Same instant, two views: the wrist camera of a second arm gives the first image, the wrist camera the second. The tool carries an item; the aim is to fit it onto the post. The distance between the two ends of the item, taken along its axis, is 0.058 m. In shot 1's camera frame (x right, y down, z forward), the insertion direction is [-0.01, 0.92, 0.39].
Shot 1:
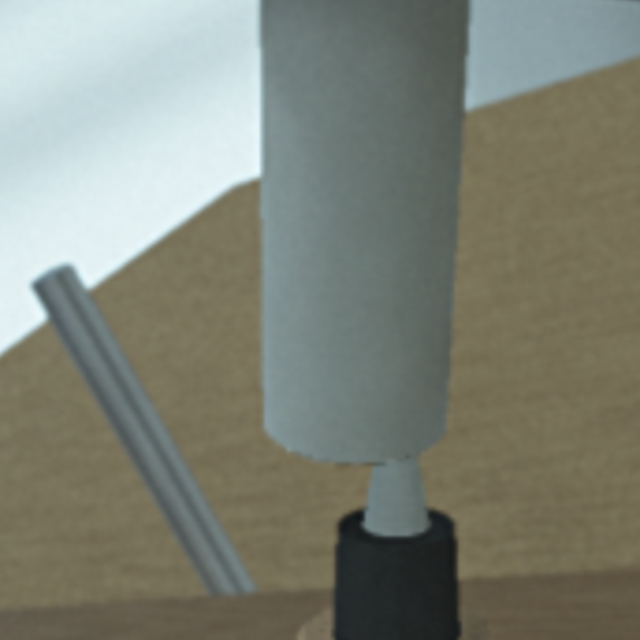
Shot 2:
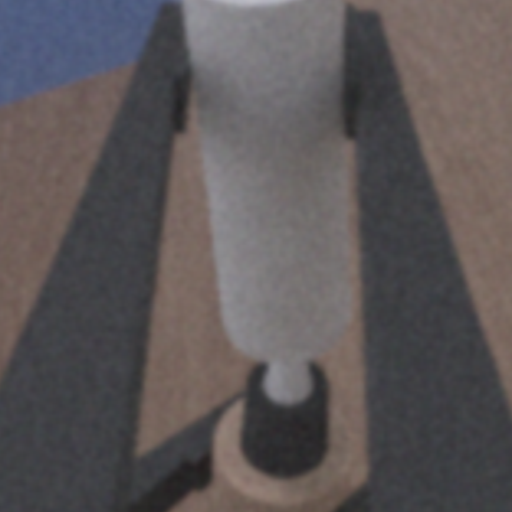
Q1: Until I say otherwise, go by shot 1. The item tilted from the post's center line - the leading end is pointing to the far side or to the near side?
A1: Far side
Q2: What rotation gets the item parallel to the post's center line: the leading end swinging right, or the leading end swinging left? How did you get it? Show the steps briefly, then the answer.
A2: Leading end at (355, 424)
30 mm back along its center line: (363, 74)
If it were straight, that would be at (351, 65)
The difference has a component of 12.7 px right
At about 12.77 px/mm, that's 12.7 / 12.77 = 1.0 mm
Its rear end leans asin(1.0 / 30) = 2° that way, so its leading end points left
Final answer: Right
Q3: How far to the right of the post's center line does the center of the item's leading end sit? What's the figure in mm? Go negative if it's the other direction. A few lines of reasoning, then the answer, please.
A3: Leading end at (355, 424), post at (396, 449)
Gap along the axis ≈ 1.3 mm
Pushed straight on, it lands at (355, 439)
Its miss has a component of 41.0 px left
Scale that way ≈ 11.54 px/mm
Offset = 41.0 / 11.54 = 3.6 mm
Final answer: -3.6
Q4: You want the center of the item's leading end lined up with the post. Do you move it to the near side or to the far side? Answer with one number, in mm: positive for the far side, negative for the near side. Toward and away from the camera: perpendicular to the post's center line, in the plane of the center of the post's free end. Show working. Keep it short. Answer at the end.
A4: Shot 1: leading end at (355, 424), post at (396, 449)
Shot 2: leading end at (286, 310), post at (290, 346)
Let g be the gap along the axis, d the offset away from shot 1's camera, and s the offset to the right in shot 1
s ≈ -3.6 mm
In shot 1 it looks 2.1 mm out along the axis: 0.95 g + 0.31 d = 2.1
In shot 2 it looks -0.7 mm across the axis (right is positive): 0.69 d + 0.73 s = -0.7
Solving: g = 1.3 mm, d = 2.8 mm
Final answer: -2.8
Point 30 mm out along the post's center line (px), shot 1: (396, 85)
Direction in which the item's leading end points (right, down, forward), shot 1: [-0.04, 0.85, 0.52]
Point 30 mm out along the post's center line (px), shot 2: (301, 156)
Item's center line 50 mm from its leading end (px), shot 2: (263, 11)
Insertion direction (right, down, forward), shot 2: [-0.05, 0.85, 0.52]
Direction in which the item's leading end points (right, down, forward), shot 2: [0.03, 0.78, 0.63]
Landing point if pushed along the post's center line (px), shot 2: (286, 318)
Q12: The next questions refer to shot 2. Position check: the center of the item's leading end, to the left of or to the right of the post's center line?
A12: Left
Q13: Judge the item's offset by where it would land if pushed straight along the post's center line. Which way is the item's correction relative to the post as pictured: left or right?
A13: Right
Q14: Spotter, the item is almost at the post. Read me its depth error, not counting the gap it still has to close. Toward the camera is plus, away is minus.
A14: -4.5 mm
